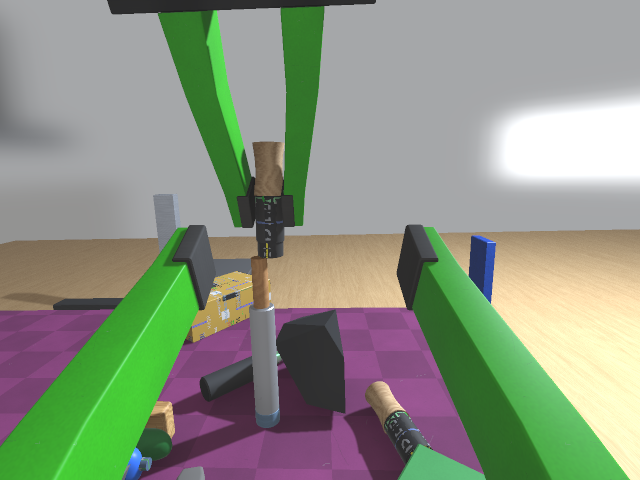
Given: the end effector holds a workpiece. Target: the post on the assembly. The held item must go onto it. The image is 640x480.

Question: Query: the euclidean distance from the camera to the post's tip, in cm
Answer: 21.8 cm

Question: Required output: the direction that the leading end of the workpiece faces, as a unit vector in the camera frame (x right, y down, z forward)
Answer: [0.00, 0.98, 0.19]

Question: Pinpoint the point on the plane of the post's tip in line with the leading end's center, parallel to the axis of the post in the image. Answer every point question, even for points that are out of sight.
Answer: [270, 256]

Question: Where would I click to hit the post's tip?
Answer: [258, 257]

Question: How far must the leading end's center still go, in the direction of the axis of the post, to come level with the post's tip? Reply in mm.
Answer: 0.8 mm

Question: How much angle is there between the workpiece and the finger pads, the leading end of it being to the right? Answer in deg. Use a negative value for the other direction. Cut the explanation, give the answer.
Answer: -2

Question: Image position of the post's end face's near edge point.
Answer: [258, 259]

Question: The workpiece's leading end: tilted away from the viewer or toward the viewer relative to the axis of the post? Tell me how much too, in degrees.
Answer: 0°

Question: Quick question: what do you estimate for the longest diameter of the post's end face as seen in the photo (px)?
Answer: 16 px

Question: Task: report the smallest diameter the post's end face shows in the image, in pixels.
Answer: 4 px

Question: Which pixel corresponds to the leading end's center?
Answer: [270, 255]

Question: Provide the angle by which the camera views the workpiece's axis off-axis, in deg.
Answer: 76°

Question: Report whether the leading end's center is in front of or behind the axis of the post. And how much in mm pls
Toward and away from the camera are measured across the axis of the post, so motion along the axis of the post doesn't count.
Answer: Can't tell exactly from this view: somewhere between 8.0 mm in front and 3.0 mm behind. A closer look or another angle would help.

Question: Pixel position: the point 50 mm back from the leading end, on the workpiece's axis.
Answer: [269, 175]

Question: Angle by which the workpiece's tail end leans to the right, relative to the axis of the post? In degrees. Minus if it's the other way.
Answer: 2
